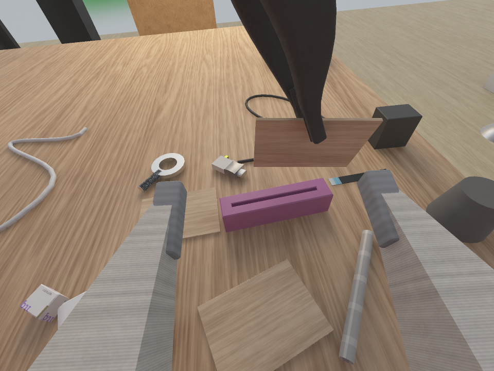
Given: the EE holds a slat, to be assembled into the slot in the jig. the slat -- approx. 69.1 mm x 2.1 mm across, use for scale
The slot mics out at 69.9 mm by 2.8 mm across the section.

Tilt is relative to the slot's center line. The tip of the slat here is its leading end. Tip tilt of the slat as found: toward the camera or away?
As found, the tip is tilted 16° away from the camera.
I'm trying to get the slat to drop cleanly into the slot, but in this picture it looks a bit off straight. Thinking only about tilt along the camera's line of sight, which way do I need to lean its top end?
Away from the camera
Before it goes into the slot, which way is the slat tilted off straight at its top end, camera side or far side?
Camera side
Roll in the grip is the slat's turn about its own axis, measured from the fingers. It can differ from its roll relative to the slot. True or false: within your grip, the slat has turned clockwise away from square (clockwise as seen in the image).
True
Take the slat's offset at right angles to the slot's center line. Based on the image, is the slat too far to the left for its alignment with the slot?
No
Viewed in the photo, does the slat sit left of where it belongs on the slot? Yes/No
No
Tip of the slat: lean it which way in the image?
Right
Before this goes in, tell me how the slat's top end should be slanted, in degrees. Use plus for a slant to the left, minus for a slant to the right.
+6°
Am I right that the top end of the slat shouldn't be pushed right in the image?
Yes
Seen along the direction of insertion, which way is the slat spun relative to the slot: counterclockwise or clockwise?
It's spun clockwise.
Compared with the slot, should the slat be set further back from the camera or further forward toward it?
Further forward
